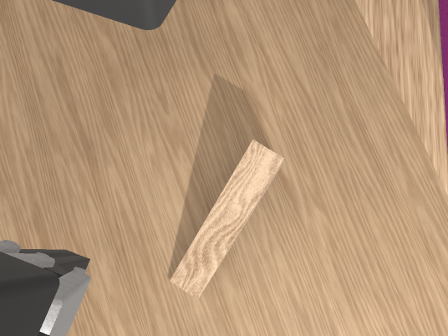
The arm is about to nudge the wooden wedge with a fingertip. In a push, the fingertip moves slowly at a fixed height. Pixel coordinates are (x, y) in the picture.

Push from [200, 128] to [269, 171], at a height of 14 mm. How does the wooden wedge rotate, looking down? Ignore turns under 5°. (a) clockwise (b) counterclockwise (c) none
a
